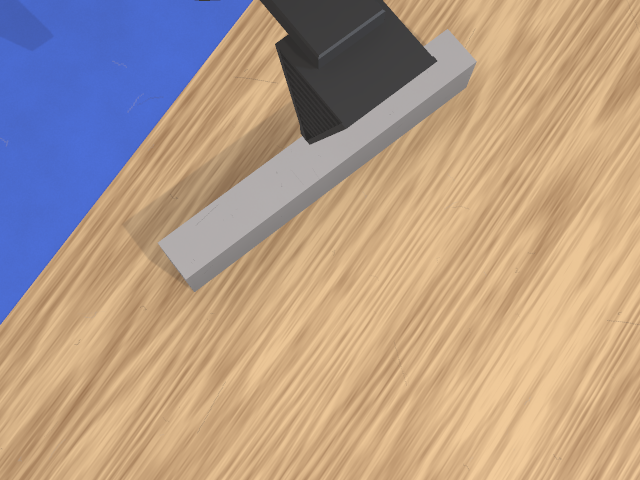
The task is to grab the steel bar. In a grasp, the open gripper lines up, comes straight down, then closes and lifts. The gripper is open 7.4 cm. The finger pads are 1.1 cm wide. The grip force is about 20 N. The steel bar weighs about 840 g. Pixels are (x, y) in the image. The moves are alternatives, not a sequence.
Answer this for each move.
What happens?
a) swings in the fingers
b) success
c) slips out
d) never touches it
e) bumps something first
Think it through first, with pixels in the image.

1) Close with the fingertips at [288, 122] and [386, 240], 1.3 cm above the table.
Way in: clear.
The fingers overlap it by 1.8 cm from their tips.
Width at the pads: 2.0 cm
Once gripped, the pads press on it head-on.
Weight: about 840 g
Center of mass: [321, 160], 0.1 cm horizontally from the middle of where it's gripped
The pads can hold that.
Answer: b

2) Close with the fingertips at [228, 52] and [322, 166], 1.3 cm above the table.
Way in: a finger hits the steel bar at [314, 161].
Answer: e

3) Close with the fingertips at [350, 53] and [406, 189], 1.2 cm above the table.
Way in: clear.
The fingers overlap it by 1.9 cm from their tips.
Width at the pads: 2.5 cm
Once gripped, the pads press on it about 15° from head-on.
Weight: about 840 g
Center of mass: [321, 160], 3.5 cm horizontally from the middle of where it's gripped
That's more twist than the pads can resist.
Answer: a

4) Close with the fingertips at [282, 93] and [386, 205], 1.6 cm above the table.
Way in: clear.
The fingers overlap it by 1.4 cm from their tips.
Width at the pads: 2.1 cm
Once gripped, the pads press on it head-on.
Weight: about 840 g
Center of mass: [321, 160], 0.8 cm horizontally from the middle of where it's gripped
The pads can hold that.
Answer: b

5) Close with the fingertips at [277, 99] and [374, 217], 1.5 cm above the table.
Way in: clear.
The fingers overlap it by 1.5 cm from their tips.
Width at the pads: 2.0 cm
Once gripped, the pads press on it head-on.
Weight: about 840 g
Center of mass: [321, 160], 0.3 cm horizontally from the middle of where it's gripped
The pads can hold that.
Answer: b

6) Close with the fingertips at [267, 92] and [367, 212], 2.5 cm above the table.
Way in: clear.
The fingers overlap it by 0.5 cm from their tips.
Width at the pads: 2.0 cm
Once gripped, the pads press on it head-on.
Weight: about 840 g
Center of mass: [321, 160], 0.1 cm horizontally from the middle of where it's gripped
The pads can hold that.
Answer: b
